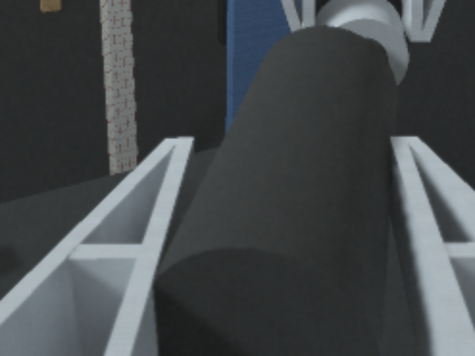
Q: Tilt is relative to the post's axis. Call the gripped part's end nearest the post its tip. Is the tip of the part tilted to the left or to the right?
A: The tip is tilted to the right.

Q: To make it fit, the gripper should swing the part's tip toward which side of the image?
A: Left

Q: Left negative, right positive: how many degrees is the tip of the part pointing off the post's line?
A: 10°

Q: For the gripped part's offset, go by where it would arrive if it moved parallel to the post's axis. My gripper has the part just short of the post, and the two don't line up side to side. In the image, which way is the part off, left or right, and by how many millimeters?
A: Left, 6.1 mm
